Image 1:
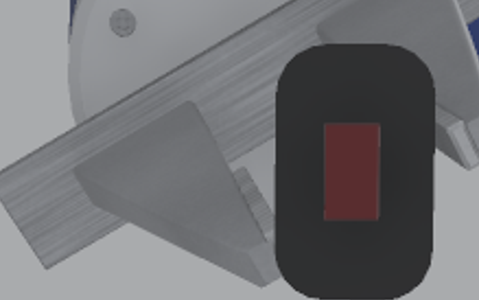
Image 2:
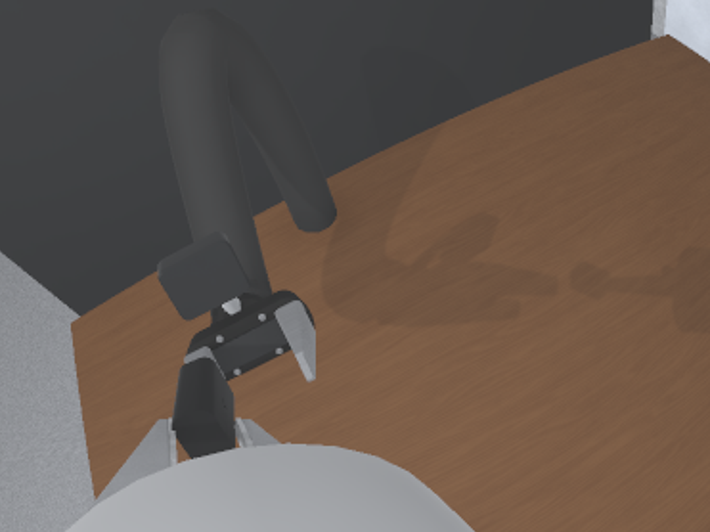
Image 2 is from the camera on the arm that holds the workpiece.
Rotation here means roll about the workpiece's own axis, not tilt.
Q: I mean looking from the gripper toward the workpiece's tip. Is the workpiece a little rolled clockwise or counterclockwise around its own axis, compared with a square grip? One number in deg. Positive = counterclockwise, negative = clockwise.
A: 31
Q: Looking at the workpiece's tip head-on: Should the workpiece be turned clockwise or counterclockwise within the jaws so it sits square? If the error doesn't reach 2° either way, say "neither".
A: counterclockwise
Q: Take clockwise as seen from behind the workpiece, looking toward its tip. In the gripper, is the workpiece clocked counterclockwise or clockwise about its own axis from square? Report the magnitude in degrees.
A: counterclockwise, 31°
